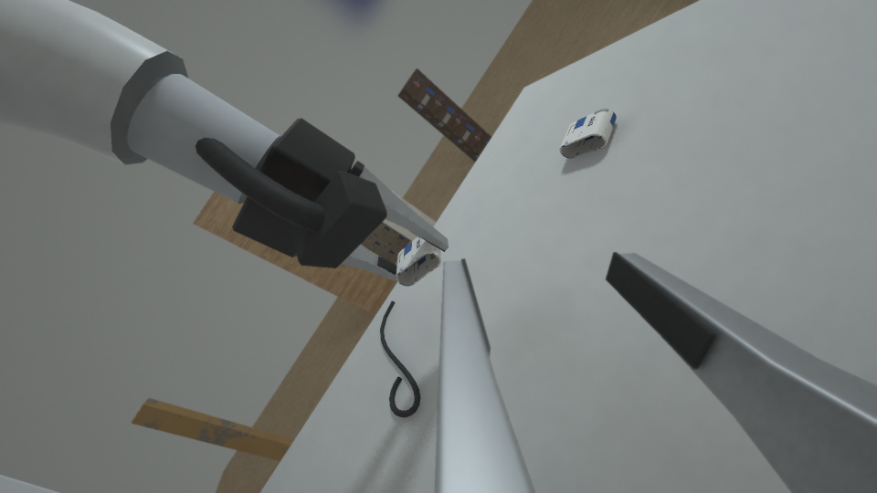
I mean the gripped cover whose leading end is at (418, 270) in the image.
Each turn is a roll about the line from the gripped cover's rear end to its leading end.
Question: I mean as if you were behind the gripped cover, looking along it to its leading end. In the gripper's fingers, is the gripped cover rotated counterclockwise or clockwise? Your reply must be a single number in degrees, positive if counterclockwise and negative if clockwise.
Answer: 6.7
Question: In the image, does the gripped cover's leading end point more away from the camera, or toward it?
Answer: Toward
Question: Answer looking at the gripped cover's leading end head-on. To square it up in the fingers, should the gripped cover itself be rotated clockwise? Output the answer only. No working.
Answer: No
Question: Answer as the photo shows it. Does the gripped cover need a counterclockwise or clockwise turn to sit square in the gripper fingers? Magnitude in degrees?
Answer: 6.7° counterclockwise
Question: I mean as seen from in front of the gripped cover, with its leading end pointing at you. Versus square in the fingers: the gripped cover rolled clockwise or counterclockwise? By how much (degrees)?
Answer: 6.7° clockwise
